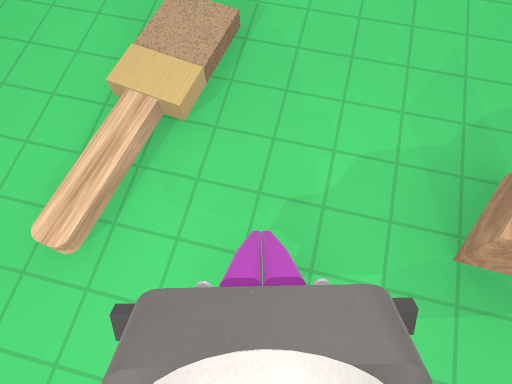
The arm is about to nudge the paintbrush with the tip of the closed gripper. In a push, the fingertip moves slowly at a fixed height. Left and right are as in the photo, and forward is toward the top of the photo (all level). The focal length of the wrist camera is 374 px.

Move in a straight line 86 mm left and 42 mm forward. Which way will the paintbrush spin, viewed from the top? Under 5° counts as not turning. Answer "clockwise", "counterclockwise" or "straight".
clockwise

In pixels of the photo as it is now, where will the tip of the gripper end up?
[80, 151]

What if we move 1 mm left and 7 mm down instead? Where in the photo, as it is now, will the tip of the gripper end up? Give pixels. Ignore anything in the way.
[259, 239]

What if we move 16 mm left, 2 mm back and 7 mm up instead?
[222, 235]

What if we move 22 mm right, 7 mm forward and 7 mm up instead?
[312, 213]

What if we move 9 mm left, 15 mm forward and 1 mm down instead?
[241, 203]
